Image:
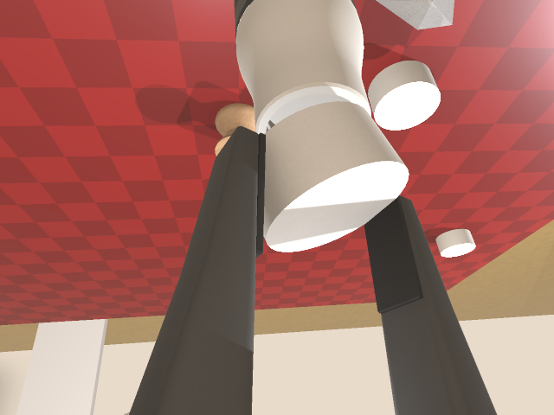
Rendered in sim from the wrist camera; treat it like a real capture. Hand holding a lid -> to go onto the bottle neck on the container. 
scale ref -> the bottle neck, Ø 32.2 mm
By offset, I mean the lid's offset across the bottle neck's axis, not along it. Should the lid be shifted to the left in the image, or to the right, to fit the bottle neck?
It should be shifted to the right.
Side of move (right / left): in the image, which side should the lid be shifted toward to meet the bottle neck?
Right
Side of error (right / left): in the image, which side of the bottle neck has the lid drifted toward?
Left
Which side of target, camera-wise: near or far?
Near.
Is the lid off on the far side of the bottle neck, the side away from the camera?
No
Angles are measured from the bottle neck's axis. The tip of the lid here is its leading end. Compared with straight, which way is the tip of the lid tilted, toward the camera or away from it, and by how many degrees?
Toward the camera, 6°
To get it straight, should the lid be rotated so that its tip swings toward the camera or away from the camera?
Away from the camera
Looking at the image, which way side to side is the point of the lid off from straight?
Left
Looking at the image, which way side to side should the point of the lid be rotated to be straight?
Right
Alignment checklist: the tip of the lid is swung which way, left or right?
left
